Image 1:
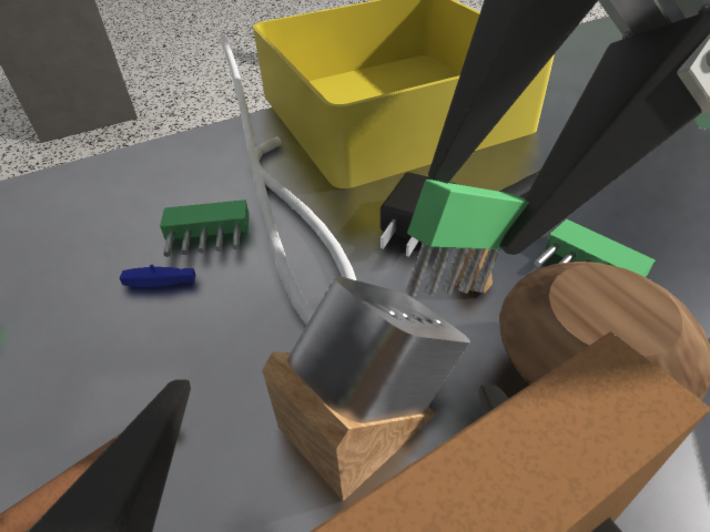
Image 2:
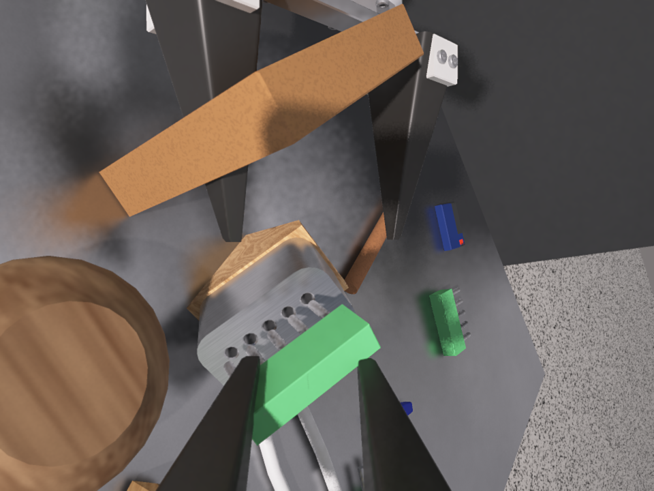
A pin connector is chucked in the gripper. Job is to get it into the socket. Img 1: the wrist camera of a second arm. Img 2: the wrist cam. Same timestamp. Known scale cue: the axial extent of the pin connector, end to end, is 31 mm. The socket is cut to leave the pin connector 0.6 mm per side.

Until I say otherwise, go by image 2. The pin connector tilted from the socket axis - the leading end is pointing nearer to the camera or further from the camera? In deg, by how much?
3 deg further
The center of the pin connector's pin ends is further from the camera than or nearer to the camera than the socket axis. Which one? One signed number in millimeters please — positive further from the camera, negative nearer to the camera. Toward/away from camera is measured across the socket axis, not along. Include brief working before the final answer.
Image 2: leading end at (271, 334), socket at (269, 326)
Image 1: leading end at (446, 291), socket at (419, 319)
Let g be the gap along the axis, d the offset away from image 2's camera, and s the offset to the right in image 2
s ≈ 0.3 mm
In image 2 it looks 2.6 mm out along the axis: 0.51 g + 0.86 d = 2.6
In image 1 it looks 11.5 mm out along the axis: 0.98 g + 0.14 d - 0.12 s = 11.5
Solving: g = 12.4 mm, d = -4.3 mm
So: -4.3
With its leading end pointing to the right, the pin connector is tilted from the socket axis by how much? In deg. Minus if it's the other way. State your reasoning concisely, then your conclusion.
Leading end at (271, 334)
30 mm back along its center line: (312, 381)
If it were straight, that would be at (283, 395)
The difference has a component of 31.2 px to the right
At about 3.88 px/mm, that's 31.2 / 3.88 = 8.0 mm
Its back end leans asin(8.0 / 30) = 15° that way, so its leading end points to the left
So: -15
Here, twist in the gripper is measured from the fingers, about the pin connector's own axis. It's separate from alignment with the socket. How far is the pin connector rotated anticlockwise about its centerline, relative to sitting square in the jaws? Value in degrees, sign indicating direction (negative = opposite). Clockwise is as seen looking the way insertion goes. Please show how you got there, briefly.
Across its leading end, its midline runs from (224, 368) to (316, 301)
Square in the fingers, that would run from (216, 344) to (321, 325)
So it's rolled about 29° anticlockwise
So: 29
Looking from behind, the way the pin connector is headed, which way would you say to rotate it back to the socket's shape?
Counterclockwise.
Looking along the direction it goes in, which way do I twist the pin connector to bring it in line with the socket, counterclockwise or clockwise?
Twist it 8° counterclockwise.
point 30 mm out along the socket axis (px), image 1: (470, 236)
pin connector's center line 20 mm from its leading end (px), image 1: (470, 229)
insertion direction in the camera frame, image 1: [-0.50, 0.85, 0.16]
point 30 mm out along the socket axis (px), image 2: (279, 379)
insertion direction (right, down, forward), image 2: [-0.21, -0.36, 0.91]
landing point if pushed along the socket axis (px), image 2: (267, 315)
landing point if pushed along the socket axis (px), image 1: (425, 326)
